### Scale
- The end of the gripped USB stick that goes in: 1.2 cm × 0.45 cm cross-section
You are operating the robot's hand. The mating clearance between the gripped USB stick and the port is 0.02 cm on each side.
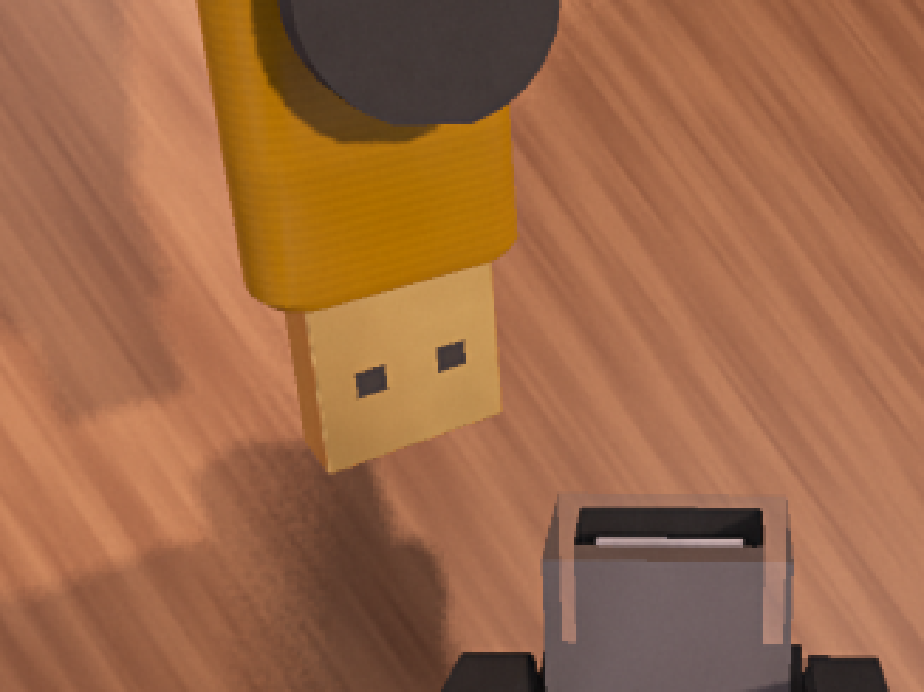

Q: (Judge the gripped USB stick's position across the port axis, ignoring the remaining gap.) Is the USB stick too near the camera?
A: No
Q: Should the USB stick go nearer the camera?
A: Yes
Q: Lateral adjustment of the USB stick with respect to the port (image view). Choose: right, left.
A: Right
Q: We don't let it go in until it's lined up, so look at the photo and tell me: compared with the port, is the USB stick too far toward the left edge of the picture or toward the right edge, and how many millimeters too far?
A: Toward the left edge, 17 mm
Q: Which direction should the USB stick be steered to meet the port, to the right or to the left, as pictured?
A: It should be steered to the right.
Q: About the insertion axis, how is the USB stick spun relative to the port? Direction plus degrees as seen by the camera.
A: CCW 36°
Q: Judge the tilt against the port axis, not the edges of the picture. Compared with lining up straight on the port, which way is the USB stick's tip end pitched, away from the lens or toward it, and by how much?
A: Away from the lens, 8°
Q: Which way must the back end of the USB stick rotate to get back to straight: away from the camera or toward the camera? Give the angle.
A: Away from the camera, 8°
